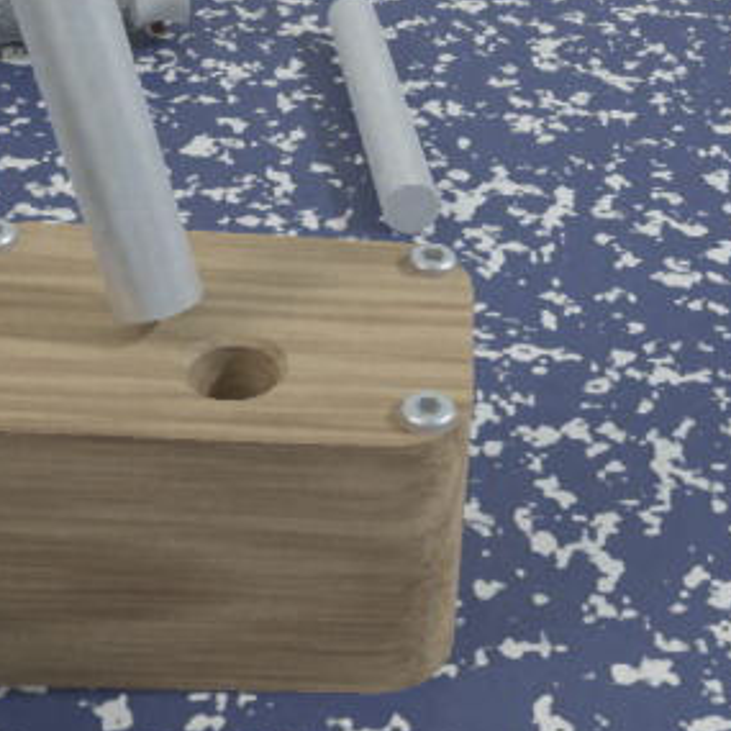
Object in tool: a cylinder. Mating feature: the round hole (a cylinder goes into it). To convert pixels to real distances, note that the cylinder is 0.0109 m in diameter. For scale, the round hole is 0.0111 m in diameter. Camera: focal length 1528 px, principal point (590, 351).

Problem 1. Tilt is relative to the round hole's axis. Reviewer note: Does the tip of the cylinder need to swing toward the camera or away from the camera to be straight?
The tip needs to swing 13° away from the camera.
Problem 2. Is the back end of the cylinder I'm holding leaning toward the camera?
No.
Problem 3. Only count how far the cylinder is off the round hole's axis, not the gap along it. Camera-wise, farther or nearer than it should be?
Farther
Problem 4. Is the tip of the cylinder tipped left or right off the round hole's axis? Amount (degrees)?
12 degrees right
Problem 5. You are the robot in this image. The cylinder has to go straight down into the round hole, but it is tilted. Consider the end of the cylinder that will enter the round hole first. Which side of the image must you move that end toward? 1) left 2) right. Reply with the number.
1
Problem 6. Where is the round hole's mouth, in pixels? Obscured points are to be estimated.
(233, 366)
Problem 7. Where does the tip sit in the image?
(159, 302)
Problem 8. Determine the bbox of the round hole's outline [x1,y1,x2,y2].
[186, 338, 279, 394]
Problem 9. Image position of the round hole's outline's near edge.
(235, 394)
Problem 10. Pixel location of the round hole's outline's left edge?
(186, 368)
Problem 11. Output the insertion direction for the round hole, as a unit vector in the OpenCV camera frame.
[-0.11, 0.79, 0.60]
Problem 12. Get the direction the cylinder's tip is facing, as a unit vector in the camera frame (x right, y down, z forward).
[0.15, 0.88, 0.45]
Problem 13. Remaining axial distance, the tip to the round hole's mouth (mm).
4 mm
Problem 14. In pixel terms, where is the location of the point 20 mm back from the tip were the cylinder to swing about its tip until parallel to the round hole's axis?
(148, 162)
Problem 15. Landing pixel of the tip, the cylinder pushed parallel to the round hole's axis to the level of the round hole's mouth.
(160, 325)
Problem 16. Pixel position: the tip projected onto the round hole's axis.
(232, 343)
